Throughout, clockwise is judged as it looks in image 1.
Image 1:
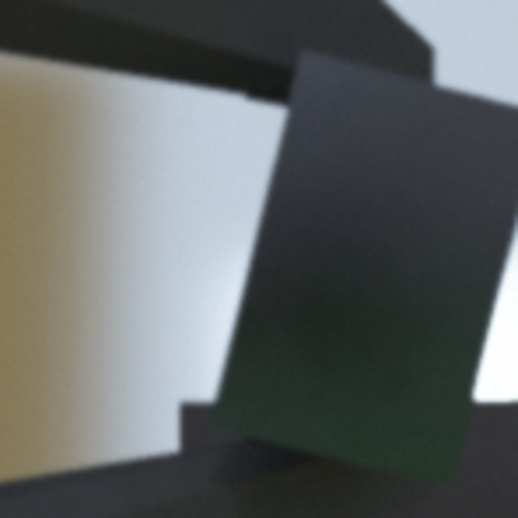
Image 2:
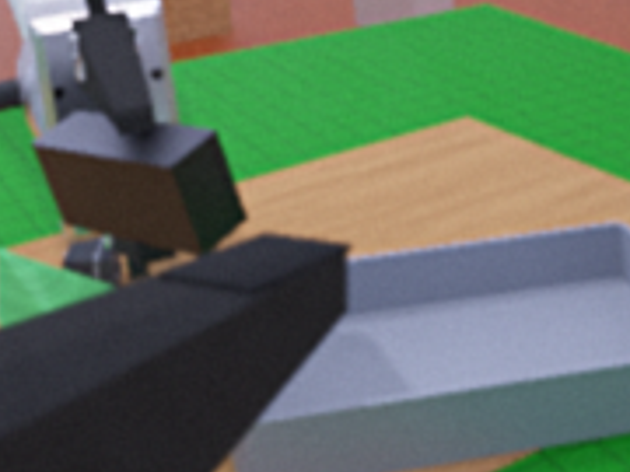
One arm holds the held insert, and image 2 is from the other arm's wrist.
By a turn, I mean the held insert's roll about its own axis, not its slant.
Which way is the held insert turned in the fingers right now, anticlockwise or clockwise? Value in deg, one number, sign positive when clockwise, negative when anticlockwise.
+14
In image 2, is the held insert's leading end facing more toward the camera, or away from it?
toward
